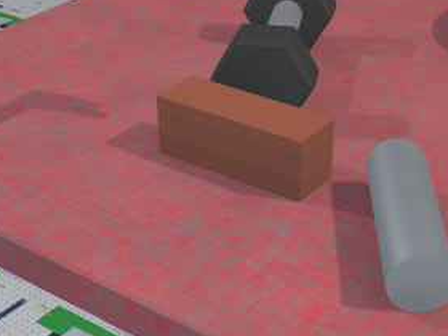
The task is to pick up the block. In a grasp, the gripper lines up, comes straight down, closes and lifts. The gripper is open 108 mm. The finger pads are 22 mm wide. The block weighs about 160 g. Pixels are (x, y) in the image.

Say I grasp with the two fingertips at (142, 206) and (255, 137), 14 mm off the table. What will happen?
A finger hits the block on the way in.
